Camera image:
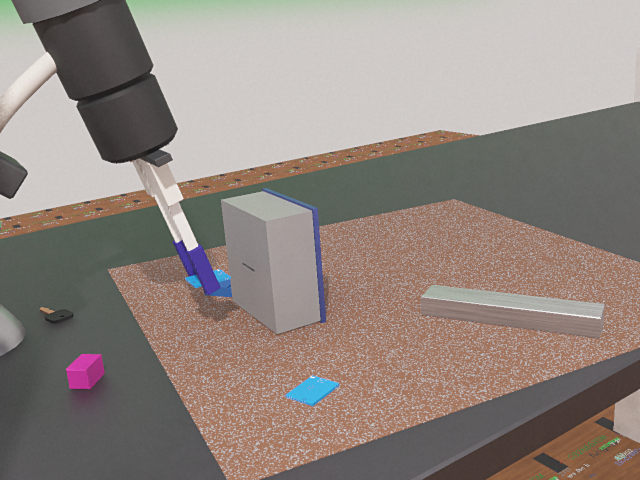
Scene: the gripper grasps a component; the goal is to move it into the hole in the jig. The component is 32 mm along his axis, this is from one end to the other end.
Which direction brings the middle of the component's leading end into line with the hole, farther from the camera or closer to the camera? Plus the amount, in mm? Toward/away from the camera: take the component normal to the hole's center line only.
Can't tell exactly from this view: somewhere between 4.0 mm closer and 7.0 mm farther. A closer look or another angle would help.
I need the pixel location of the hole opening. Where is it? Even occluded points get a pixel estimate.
x=248, y=267
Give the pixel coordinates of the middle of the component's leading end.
x=225, y=273
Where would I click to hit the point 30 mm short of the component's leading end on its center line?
x=192, y=282
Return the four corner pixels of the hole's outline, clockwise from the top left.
x=241, y=262, x=254, y=269, x=254, y=273, x=242, y=265
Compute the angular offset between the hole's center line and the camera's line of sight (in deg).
69°
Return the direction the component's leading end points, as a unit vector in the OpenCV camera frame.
[0.85, -0.21, 0.47]
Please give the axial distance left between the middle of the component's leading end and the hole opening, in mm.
21.3 mm
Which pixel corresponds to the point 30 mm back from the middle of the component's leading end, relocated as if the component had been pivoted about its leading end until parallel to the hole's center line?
x=192, y=282
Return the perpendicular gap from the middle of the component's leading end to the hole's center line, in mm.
0.3 mm
